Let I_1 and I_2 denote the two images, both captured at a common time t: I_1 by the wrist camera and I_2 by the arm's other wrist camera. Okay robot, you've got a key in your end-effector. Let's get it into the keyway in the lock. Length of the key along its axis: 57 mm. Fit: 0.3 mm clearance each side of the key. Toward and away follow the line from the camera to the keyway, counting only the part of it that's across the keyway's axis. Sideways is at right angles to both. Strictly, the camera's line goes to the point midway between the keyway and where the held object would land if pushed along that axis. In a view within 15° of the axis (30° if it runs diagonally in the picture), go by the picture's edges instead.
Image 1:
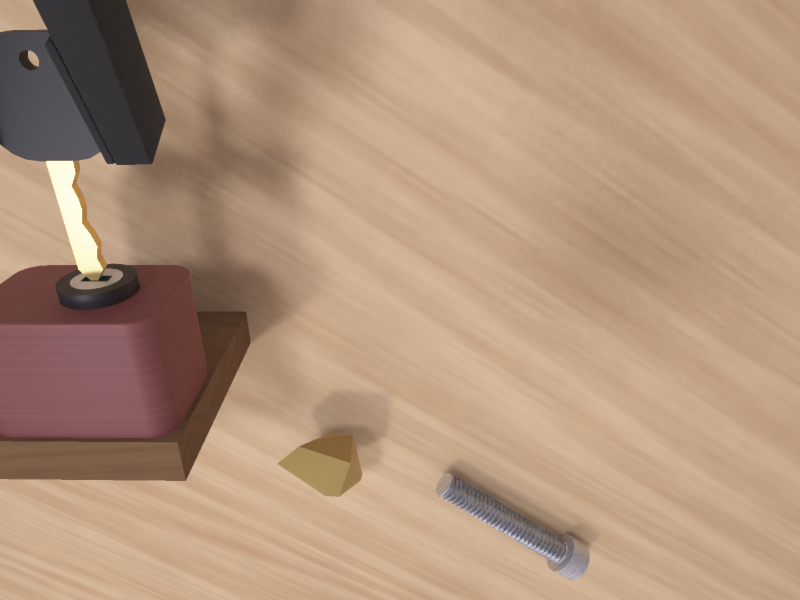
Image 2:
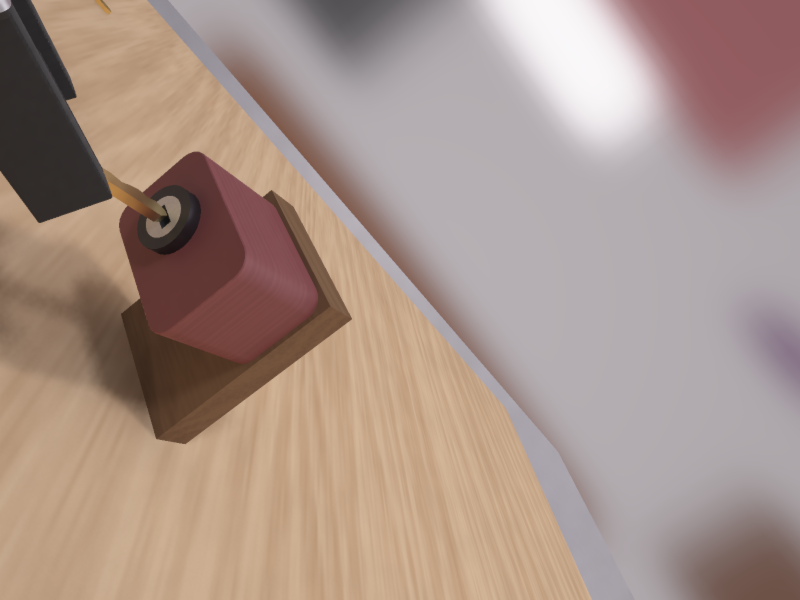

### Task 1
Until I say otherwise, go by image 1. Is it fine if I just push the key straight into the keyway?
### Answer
Not yet. Tilt the key's tail end 3° to the far side, pivoting on its leading end. Then slide it straight in.
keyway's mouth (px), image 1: (96, 278)
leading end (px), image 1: (96, 277)
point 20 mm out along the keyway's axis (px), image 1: (77, 200)
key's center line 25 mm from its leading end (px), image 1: (68, 180)
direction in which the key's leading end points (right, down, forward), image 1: [0.02, 0.87, 0.50]
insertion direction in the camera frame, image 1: [0.02, 0.89, 0.45]
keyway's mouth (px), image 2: (163, 216)
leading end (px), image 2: (162, 216)
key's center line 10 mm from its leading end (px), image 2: (134, 197)
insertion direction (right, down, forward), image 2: [0.44, 0.32, 0.84]
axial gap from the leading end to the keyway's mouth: 0 mm
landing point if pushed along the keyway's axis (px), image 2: (163, 216)
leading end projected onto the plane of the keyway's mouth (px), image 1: (96, 278)
